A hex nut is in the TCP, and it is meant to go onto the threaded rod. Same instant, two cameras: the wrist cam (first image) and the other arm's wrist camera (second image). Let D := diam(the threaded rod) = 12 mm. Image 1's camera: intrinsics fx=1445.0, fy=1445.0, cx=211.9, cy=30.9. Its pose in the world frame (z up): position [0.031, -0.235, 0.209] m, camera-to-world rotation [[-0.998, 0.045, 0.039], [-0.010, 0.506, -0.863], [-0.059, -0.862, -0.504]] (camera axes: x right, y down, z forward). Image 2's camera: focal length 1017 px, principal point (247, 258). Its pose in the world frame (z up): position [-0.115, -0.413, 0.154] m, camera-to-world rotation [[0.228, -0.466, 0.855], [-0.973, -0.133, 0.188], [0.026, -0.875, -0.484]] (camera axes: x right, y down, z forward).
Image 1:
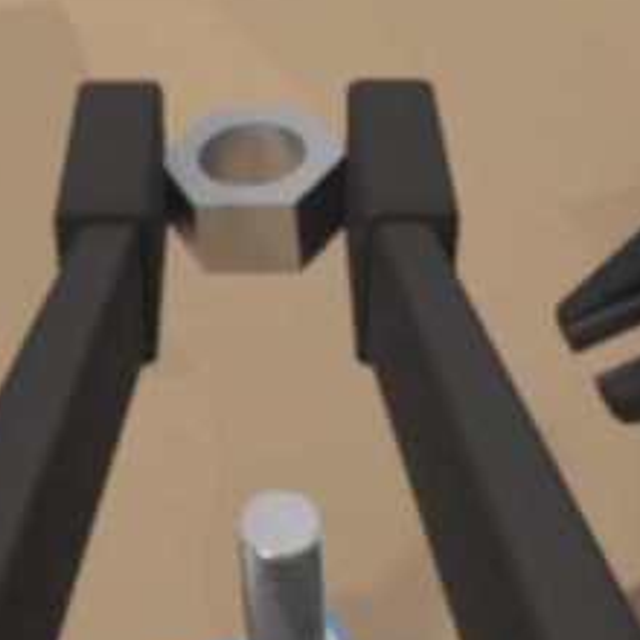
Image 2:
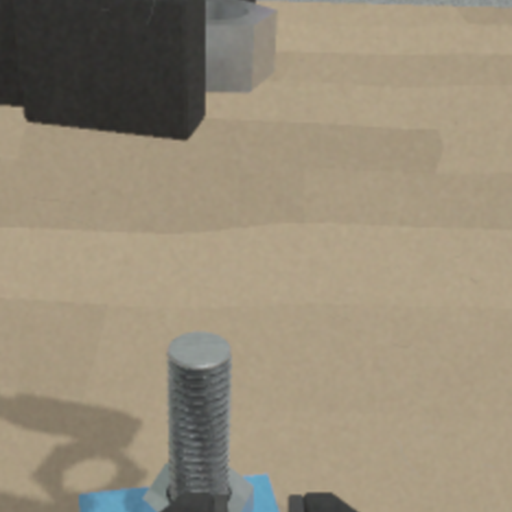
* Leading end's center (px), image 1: (259, 223)
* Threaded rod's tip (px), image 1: (279, 521)
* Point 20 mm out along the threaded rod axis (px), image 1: (274, 415)
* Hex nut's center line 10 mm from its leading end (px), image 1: (251, 154)
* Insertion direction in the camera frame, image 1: [0.06, 0.86, 0.50]
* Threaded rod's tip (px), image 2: (199, 347)
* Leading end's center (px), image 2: (205, 75)
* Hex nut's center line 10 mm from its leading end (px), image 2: (206, 11)
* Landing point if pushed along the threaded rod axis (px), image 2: (203, 346)
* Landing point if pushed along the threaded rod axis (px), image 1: (275, 518)
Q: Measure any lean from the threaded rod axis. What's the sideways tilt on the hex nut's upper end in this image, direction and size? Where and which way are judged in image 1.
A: Left, 3°
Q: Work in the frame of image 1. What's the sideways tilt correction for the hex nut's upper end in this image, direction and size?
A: Right, 3°
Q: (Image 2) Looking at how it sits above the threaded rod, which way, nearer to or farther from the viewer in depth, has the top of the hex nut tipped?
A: Away from the viewer
